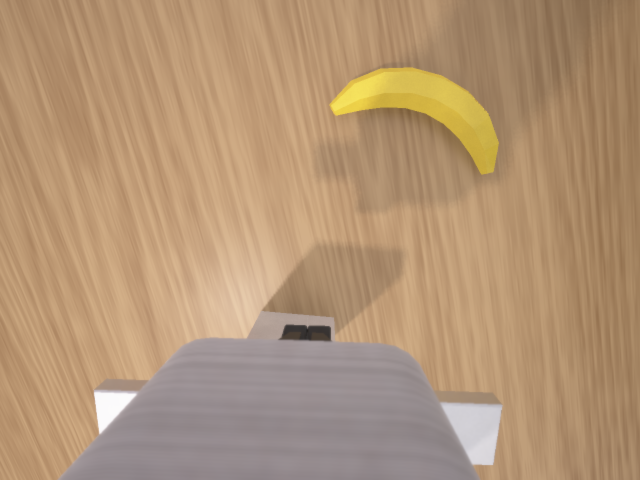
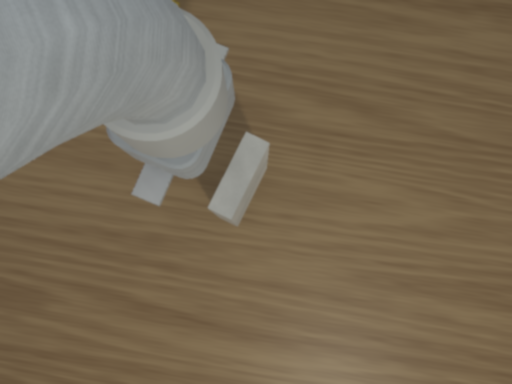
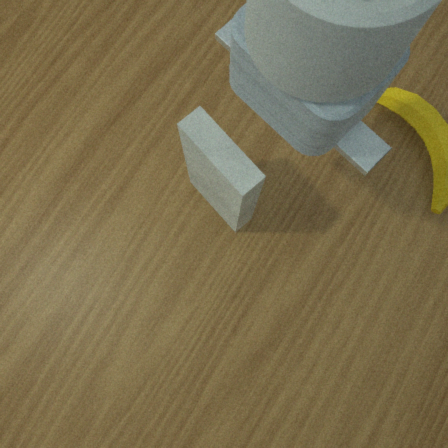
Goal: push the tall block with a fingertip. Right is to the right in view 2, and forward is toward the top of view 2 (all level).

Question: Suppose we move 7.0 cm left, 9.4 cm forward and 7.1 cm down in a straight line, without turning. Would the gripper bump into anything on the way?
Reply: No
